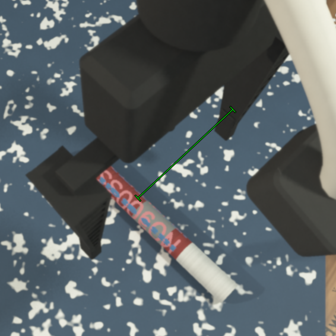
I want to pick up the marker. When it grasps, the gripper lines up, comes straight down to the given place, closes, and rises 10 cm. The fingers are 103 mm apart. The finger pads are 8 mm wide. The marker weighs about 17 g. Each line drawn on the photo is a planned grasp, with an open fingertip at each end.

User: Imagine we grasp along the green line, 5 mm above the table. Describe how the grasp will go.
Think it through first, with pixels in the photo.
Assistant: Open fingertips: [137, 198] and [232, 109]
Way in: a finger hits the marker at [137, 202].
Answer: A finger hits the marker on the way in.
